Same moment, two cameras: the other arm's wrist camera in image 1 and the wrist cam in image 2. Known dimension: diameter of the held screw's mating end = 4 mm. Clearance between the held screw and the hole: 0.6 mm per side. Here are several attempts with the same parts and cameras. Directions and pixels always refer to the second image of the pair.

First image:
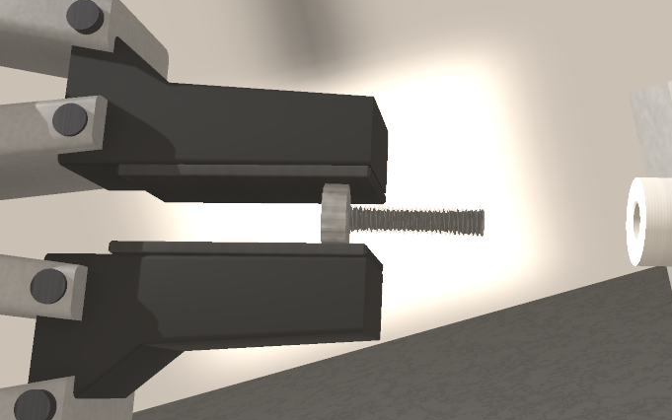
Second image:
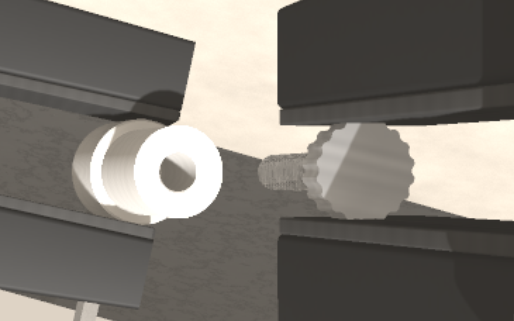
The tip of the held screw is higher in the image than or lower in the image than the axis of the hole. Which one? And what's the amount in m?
lower, 0.0001 m
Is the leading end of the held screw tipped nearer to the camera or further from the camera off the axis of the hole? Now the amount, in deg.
further, 4°
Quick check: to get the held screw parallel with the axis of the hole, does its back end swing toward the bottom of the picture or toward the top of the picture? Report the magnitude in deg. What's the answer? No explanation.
0°
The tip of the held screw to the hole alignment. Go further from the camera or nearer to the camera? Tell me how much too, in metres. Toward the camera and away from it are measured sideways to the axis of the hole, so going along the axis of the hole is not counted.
nearer, 0.0032 m
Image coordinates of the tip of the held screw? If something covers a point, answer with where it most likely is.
[273, 172]
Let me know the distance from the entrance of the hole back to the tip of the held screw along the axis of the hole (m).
0.0206 m

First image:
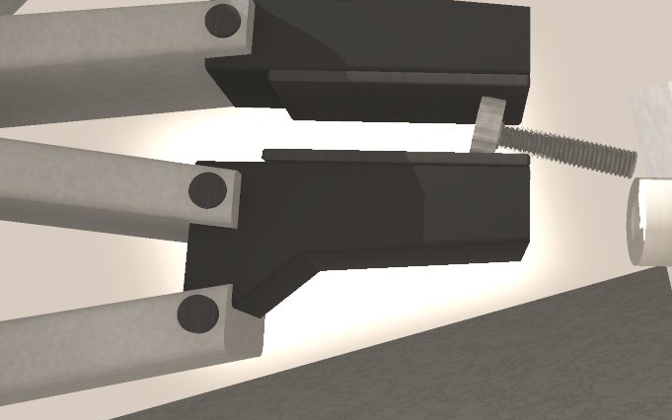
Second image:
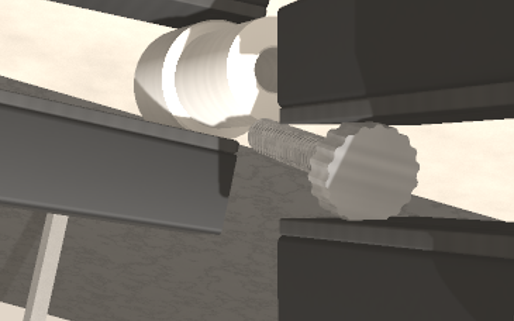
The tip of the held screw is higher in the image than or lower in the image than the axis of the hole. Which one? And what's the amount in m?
lower, 0.0071 m
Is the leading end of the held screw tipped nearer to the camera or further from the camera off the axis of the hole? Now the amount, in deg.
further, 2°
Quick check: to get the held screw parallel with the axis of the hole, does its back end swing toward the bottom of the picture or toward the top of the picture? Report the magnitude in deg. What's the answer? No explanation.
up, 11°
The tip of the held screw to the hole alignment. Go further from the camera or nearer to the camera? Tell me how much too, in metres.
further, 0.0028 m
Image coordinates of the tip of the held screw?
[263, 135]
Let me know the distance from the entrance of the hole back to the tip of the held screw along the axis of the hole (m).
0.0005 m
